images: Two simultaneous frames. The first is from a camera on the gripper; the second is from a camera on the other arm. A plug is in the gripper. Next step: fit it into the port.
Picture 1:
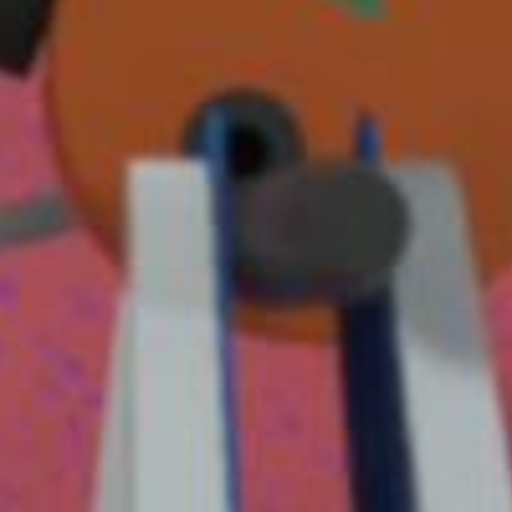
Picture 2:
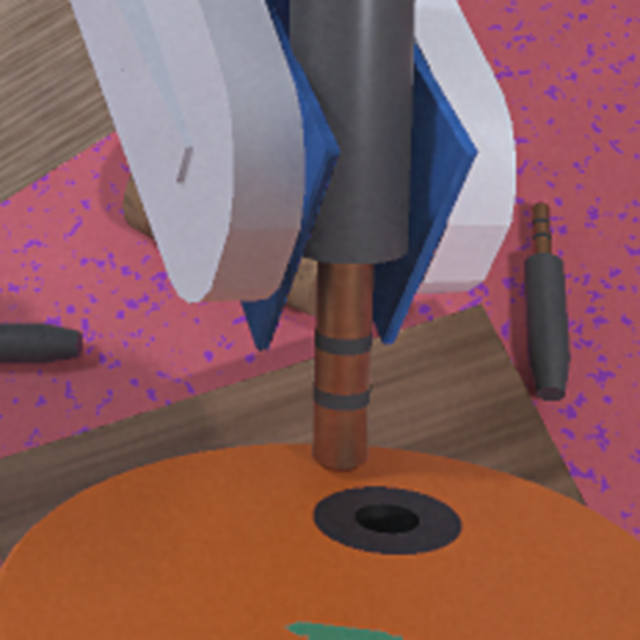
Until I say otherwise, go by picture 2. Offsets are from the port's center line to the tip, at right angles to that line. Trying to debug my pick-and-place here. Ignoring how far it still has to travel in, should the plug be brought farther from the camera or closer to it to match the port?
Closer
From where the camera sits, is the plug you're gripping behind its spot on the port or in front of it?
Behind
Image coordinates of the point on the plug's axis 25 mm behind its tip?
(350, 70)
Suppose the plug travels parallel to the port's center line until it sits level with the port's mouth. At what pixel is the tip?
(339, 470)
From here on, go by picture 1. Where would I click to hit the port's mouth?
(242, 151)
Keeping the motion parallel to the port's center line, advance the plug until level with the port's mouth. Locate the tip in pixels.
(240, 257)
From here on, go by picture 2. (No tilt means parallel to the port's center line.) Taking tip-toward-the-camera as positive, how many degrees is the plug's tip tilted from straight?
-2.1 degrees
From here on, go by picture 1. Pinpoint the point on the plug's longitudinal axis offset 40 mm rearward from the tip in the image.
(353, 223)
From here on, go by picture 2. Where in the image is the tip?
(339, 463)
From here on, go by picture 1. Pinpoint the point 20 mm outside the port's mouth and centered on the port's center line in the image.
(283, 131)
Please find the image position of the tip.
(241, 257)
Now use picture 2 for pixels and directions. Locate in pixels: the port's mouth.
(386, 519)
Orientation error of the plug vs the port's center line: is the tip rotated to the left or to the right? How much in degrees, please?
0.0 degrees
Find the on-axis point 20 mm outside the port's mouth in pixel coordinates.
(397, 176)
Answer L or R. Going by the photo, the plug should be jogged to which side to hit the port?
R
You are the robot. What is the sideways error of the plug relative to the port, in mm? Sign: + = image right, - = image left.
-3 mm
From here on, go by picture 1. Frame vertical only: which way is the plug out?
Toward the bottom
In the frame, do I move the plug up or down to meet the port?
up
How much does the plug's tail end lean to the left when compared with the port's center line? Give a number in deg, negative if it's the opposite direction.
-0.9
